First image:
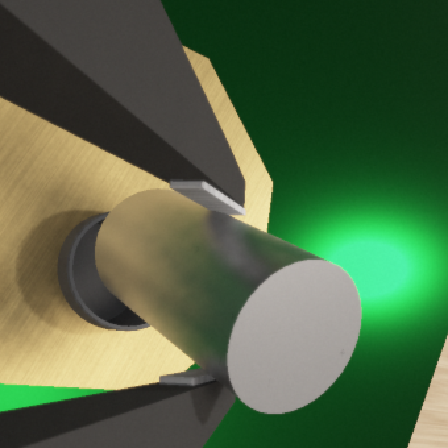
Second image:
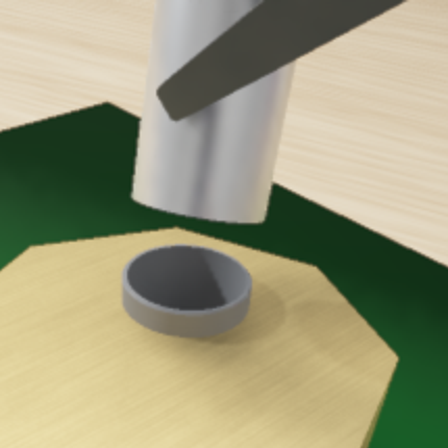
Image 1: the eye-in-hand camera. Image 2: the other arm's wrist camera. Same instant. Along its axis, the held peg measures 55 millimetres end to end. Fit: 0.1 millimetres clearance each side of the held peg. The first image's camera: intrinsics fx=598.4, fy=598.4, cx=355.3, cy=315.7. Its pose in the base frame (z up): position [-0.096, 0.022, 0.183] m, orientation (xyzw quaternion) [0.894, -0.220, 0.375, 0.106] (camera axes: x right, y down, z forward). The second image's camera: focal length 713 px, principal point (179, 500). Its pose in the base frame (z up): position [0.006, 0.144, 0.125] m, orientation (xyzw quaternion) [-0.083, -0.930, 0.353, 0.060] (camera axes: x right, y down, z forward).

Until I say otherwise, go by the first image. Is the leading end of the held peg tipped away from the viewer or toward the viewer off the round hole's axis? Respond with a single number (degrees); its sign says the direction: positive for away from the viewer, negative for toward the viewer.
4
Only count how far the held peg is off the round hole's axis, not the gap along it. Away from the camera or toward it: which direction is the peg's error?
Toward the camera.
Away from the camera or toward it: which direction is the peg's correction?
Away from the camera.
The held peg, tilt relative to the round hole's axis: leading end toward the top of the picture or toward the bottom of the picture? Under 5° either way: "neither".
Up
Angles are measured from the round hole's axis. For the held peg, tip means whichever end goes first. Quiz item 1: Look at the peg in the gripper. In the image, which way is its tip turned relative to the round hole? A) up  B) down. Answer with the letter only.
A
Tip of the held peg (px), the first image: (157, 249)
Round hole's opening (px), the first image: (130, 270)
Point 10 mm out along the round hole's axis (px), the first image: (148, 269)
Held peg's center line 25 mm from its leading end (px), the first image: (211, 283)
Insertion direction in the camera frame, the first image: [-0.72, -0.03, 0.70]
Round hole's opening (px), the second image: (187, 276)
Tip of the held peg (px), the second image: (198, 207)
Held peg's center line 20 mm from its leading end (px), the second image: (215, 100)
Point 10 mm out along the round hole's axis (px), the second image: (189, 236)
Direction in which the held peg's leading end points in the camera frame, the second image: [-0.16, 0.86, 0.49]
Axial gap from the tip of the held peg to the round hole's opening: 19 mm
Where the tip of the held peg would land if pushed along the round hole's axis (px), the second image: (192, 287)
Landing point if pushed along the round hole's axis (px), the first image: (120, 253)
